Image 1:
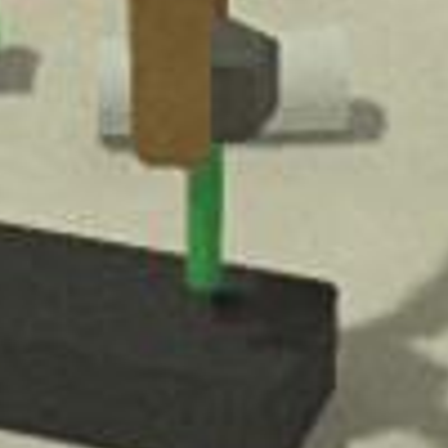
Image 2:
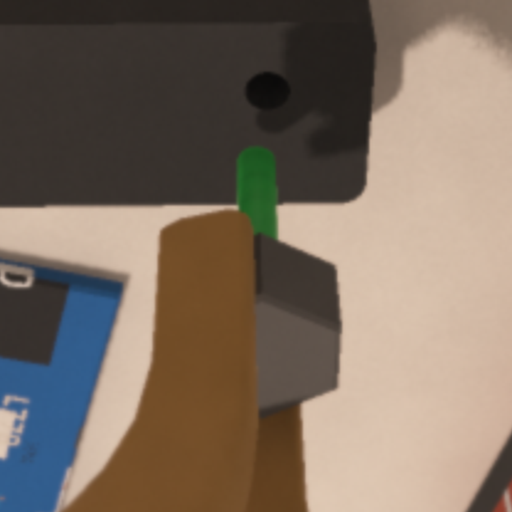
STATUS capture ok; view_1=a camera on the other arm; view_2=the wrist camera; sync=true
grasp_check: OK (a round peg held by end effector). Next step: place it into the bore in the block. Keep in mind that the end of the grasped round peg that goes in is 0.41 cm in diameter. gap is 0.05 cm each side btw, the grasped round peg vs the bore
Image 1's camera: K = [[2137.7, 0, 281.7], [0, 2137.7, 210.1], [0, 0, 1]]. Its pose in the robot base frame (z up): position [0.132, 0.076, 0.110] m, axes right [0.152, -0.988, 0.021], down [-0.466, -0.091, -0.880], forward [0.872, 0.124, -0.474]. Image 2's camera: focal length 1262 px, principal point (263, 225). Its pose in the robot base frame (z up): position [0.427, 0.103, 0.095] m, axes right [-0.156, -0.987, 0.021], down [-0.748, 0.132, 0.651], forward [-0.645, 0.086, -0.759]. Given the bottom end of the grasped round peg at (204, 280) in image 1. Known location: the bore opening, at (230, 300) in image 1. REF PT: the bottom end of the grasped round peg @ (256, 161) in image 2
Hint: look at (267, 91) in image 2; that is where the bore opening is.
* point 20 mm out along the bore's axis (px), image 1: (232, 150)
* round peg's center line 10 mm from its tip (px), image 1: (204, 204)
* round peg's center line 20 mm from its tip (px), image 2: (259, 287)
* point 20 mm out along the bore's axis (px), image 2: (272, 207)
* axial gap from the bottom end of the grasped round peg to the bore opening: 6 mm
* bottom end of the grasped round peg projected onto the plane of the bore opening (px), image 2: (255, 131)
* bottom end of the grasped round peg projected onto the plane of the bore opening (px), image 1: (204, 321)
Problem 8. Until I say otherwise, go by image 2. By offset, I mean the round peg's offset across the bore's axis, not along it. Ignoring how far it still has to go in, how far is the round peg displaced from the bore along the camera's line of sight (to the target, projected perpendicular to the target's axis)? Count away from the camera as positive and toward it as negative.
+5 mm
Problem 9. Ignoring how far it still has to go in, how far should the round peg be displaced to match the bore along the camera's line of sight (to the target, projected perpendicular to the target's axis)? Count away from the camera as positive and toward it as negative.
-5 mm
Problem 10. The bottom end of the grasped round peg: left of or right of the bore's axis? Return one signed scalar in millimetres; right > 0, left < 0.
-1
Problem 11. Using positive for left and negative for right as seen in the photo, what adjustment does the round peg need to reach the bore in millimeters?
-1 mm
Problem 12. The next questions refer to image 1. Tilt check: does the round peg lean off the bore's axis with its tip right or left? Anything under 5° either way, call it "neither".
neither
